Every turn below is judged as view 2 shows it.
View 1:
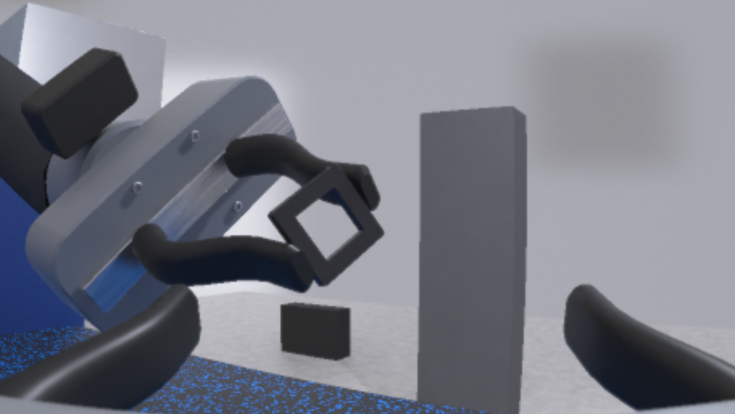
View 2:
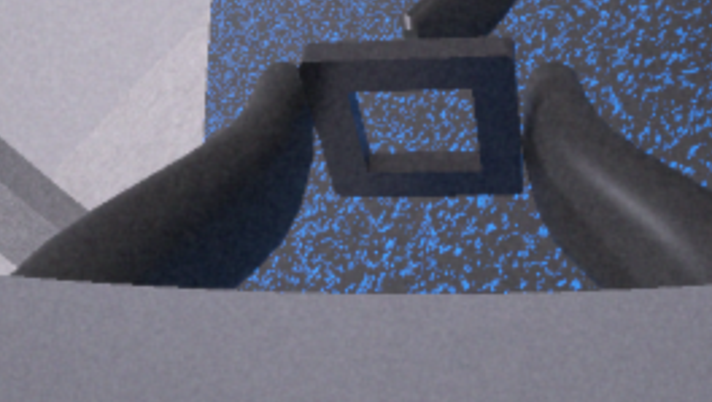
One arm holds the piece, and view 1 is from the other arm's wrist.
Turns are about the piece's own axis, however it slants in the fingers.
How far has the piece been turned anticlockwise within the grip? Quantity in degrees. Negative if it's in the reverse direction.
+7
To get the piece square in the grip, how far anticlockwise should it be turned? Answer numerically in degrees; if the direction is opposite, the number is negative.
-7
